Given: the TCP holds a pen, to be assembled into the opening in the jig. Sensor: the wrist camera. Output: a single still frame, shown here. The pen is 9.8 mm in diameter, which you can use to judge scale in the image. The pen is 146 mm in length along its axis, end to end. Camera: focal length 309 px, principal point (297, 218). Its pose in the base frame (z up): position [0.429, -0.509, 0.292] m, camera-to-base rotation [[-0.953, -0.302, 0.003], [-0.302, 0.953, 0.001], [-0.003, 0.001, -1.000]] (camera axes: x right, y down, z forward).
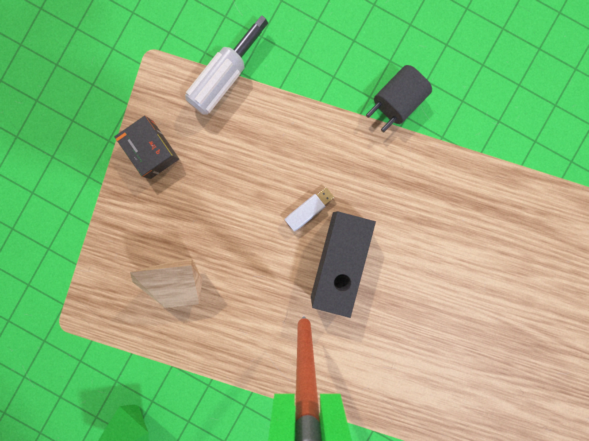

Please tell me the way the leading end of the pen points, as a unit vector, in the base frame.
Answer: [-0.01, 0.00, -1.00]

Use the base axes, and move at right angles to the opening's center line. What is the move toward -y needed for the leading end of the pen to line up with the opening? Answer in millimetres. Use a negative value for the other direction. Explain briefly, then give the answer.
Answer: Move to the right ≈ 37.9 mm, along [-0.82, -0.57, 0.00]
Move away from the viewer ≈ -14.9 mm, along [-0.57, 0.82, 0.00]
y: 37.9 × -0.57 + -14.9 × 0.82 = -33.8 mm
=> 33.8

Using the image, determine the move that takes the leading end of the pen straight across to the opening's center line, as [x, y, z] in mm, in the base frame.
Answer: [-22.8, -33.8, 0.0]

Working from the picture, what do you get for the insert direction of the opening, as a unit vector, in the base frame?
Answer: [0.00, 0.00, -1.00]

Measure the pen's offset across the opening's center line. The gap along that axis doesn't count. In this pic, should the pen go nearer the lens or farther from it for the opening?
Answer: Nearer

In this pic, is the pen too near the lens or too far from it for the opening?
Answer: Too far

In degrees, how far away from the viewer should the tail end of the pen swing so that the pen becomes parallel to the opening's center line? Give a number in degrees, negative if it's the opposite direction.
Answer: 0
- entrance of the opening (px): (342, 282)
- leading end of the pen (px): (303, 316)
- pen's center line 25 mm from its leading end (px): (304, 327)
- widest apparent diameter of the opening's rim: 17 px
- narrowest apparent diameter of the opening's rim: 17 px
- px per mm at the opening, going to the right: 1.2
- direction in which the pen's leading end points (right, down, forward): [0.01, 0.00, 1.00]
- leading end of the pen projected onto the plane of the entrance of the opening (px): (303, 313)
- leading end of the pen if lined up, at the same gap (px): (343, 284)
